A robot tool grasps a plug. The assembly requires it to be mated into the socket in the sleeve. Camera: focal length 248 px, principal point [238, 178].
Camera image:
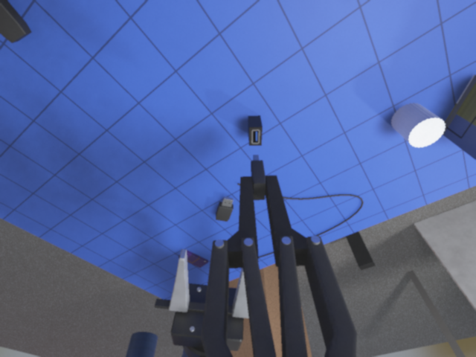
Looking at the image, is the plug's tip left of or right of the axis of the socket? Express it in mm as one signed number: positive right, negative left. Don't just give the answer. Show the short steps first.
Tip at [255, 160], socket at [255, 136]
Gap along the axis ≈ 34.7 mm
Pushed straight in, it lands at [253, 138]
Its miss has a component of 2.7 px left
Scale that way ≈ 1.09 px/mm
Offset = 2.7 / 1.09 = 2.5 mm
So: -2.5
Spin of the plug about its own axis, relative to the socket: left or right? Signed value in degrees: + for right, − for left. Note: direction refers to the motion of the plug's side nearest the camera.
-2
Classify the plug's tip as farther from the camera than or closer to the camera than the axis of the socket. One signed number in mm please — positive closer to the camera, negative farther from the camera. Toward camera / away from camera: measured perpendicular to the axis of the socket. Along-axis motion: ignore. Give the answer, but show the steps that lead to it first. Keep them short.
Tip at [255, 160], socket at [255, 136]
Gap along the axis ≈ 34.7 mm
Pushed straight in, it lands at [253, 138]
Its miss has a component of 1.6 px farther from the camera
Scale that way ≈ 0.95 px/mm
Offset = 1.6 / 0.95 = 1.7 mm
So: -1.7
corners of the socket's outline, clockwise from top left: [252, 130], [258, 130], [258, 142], [252, 142]
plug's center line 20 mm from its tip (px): [257, 176]
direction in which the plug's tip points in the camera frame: [-0.01, -0.63, 0.77]
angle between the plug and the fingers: 0 deg
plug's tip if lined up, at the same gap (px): [258, 158]
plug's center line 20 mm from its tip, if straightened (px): [257, 176]
